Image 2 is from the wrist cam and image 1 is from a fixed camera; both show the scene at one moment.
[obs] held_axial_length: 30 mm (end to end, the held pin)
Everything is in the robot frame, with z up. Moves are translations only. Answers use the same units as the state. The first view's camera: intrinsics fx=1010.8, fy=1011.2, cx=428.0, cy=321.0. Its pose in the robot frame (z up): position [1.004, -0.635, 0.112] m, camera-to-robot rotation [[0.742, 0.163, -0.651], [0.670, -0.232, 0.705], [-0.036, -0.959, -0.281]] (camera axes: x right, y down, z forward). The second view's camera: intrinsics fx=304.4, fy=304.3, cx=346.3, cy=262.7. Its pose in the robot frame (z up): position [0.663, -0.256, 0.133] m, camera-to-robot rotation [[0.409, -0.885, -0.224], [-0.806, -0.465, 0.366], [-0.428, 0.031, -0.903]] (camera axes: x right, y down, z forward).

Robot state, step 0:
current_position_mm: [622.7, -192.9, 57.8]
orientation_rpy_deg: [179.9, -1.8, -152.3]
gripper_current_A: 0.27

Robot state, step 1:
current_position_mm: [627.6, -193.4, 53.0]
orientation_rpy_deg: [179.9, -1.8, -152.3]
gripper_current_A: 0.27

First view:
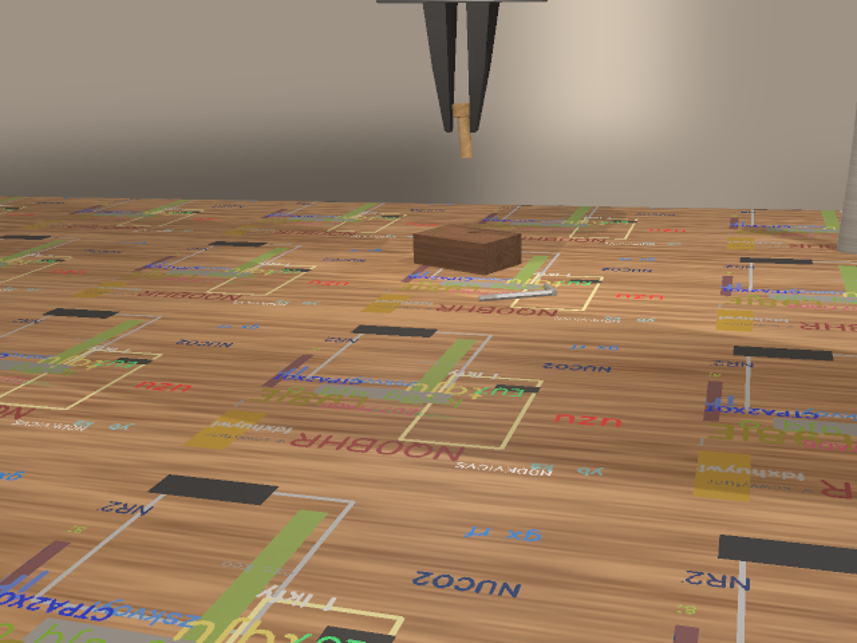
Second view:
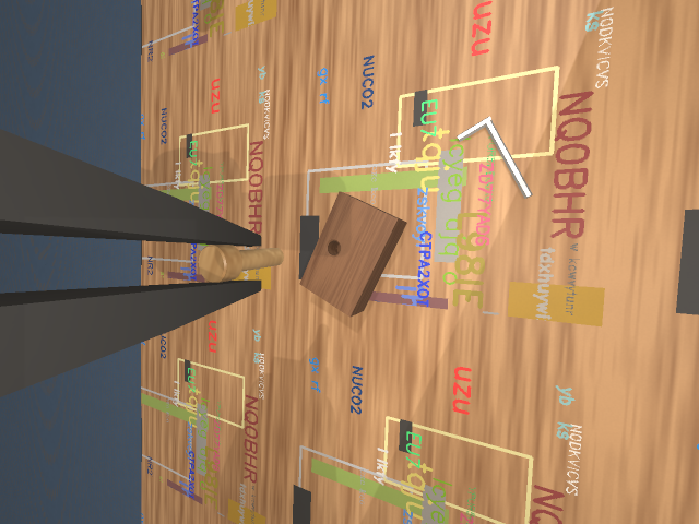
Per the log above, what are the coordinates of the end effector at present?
[627.6, -193.4, 53.0]
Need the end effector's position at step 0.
[622.7, -192.9, 57.8]
